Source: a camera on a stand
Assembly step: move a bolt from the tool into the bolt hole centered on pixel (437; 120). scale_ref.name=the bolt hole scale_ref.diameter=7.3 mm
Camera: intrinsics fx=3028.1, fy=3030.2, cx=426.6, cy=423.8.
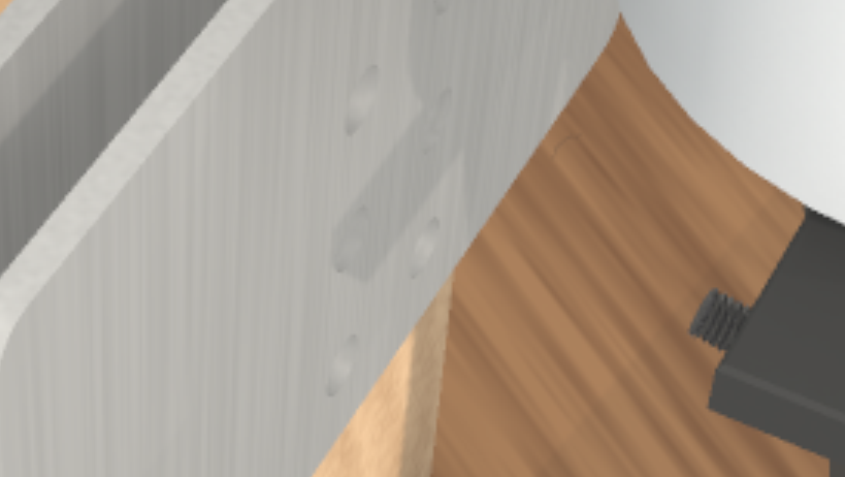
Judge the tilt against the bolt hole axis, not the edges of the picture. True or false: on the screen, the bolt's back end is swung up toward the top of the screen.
False
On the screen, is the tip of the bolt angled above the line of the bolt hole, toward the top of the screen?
Yes
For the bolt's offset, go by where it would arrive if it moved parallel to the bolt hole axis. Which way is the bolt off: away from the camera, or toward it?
away
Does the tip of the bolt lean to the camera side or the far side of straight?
It leans to the camera side, by 18.6°.
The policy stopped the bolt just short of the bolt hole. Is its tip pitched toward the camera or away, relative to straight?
Its tip is pitched toward the camera.
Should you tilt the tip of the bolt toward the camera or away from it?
away
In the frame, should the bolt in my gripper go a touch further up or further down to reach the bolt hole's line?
up
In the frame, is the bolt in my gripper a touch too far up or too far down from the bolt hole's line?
down
